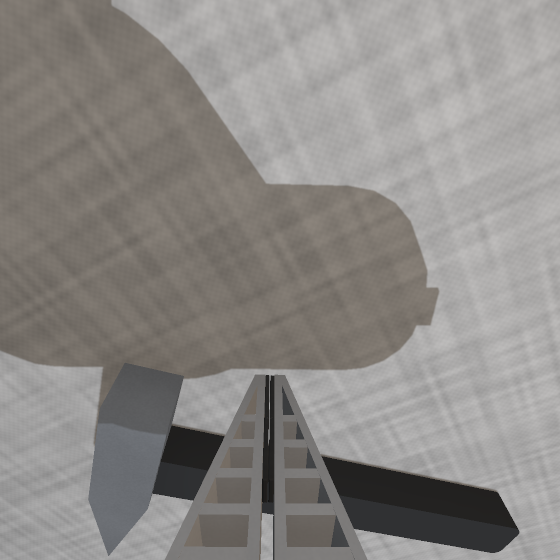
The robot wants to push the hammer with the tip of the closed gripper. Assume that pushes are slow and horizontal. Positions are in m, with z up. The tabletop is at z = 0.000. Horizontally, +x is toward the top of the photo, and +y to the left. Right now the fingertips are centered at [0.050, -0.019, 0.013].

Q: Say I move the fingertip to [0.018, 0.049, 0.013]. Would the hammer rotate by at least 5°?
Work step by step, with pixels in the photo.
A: The push goes from [269, 385] to [84, 453].
In the photo, it goes mostly left.
The center of mass is at [157, 459]. Projected to the push's height, it's at [155, 465].
The push's line passes above the center of mass.
Pushing left, above the center of mass, turns it counterclockwise.
Answer: Yes

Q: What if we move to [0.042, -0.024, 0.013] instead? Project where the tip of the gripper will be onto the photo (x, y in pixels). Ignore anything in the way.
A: [283, 402]
